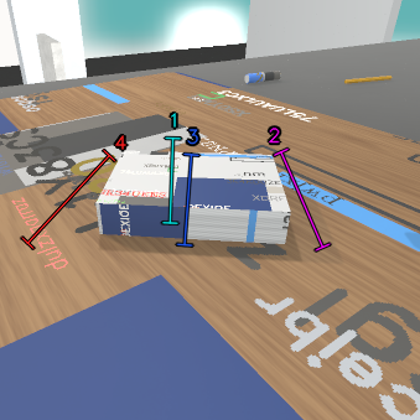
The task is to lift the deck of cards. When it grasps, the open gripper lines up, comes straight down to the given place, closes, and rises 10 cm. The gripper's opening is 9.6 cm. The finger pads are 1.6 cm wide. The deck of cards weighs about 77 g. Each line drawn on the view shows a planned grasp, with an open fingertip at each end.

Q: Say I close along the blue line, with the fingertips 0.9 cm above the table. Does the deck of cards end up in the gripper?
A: Yes.
